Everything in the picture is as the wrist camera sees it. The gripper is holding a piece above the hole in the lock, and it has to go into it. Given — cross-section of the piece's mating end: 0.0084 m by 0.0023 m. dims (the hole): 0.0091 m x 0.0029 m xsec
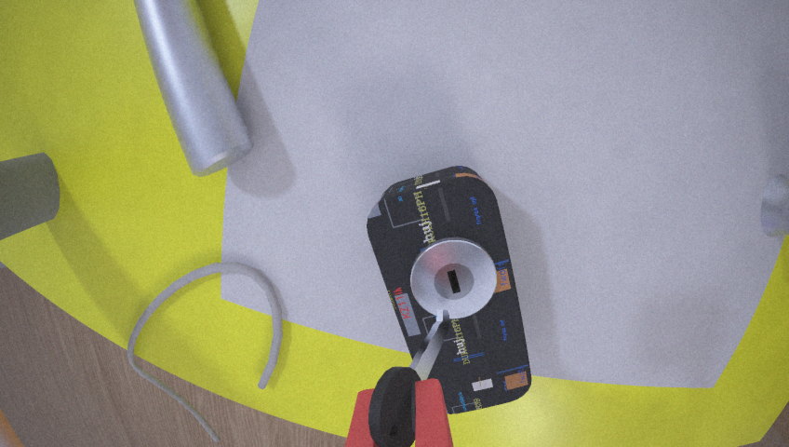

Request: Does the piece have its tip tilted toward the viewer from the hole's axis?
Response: yes

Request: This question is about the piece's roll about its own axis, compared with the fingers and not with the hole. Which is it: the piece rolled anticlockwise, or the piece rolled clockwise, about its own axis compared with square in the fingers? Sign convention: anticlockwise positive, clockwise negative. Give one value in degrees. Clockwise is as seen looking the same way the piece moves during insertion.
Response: 1

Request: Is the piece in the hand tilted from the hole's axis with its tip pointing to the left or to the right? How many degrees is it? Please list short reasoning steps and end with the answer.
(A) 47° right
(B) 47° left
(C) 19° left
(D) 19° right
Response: Tip at (445, 313)
50 mm back along its center line: (388, 431)
If it were straight, that would be at (449, 417)
The difference has a component of 65.1 px to the left
At about 4.09 px/mm, that's 65.1 / 4.09 = 15.9 mm
Its tail end leans asin(15.9 / 50) = 19° that way, so its tip points to the right
Answer: D

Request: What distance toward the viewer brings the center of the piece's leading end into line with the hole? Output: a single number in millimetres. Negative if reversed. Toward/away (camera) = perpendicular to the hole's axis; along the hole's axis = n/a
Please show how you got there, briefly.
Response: Tip at (445, 313), hole at (454, 281)
Gap along the axis ≈ 6.8 mm
Pushed straight in, it lands at (445, 304)
Its miss has a component of 21.3 px away from the viewer
Scale that way ≈ 2.45 px/mm
Offset = 21.3 / 2.45 = 8.7 mm
Answer: 8.7

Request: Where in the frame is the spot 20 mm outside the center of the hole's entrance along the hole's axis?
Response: (457, 309)

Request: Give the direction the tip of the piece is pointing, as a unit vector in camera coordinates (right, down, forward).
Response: [0.38, -0.43, 0.82]
